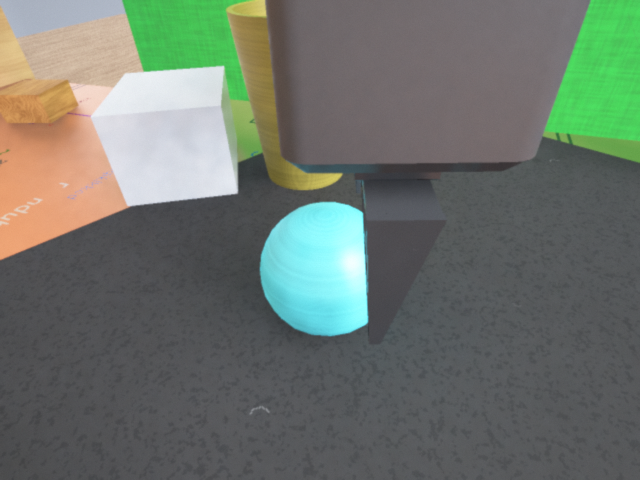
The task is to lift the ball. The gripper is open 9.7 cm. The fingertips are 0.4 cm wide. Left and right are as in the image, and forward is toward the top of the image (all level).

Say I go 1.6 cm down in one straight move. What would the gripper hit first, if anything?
Nothing
